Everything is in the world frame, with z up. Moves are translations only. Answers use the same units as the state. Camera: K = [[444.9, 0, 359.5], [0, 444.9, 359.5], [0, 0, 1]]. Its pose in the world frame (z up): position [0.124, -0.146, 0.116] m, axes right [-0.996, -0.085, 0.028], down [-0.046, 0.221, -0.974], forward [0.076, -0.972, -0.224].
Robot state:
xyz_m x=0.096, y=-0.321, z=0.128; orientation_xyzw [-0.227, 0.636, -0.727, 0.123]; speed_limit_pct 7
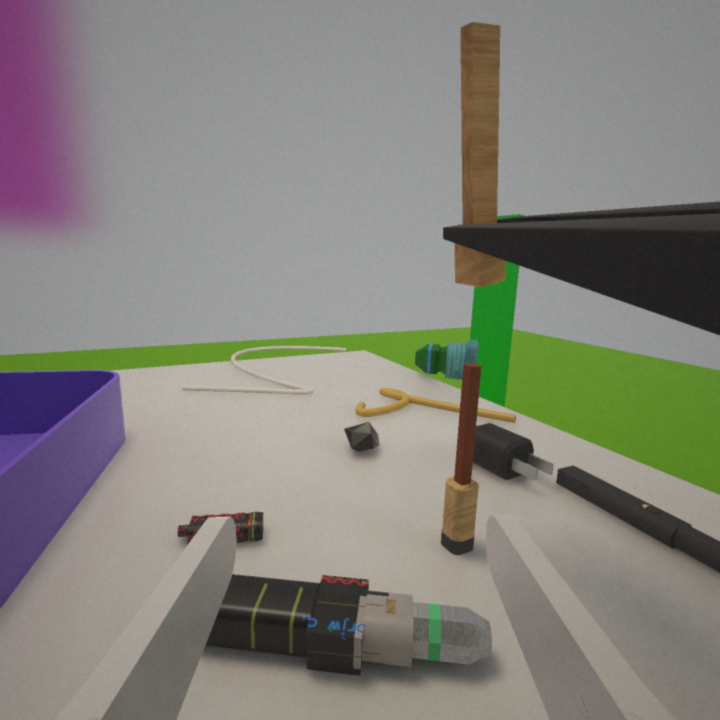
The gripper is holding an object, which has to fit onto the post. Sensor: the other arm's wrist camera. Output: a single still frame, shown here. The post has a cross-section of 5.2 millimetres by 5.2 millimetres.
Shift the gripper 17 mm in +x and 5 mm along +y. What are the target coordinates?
x=0.113, y=-0.316, z=0.128
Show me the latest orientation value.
[-0.227, 0.636, -0.727, 0.123]
